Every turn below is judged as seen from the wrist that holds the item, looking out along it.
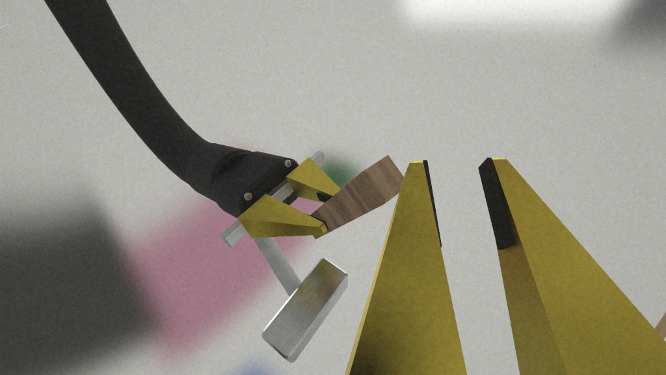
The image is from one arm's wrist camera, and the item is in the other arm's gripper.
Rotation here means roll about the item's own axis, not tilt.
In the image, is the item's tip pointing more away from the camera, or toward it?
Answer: toward

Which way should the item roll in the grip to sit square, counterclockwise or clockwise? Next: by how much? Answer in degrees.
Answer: 11° clockwise

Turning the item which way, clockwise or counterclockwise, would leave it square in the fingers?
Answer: clockwise
